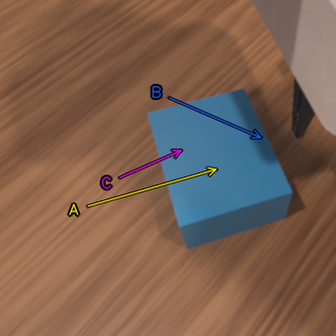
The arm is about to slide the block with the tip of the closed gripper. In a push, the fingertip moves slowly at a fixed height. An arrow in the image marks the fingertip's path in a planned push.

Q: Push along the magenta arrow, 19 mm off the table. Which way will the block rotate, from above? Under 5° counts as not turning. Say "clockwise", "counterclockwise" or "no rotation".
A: clockwise
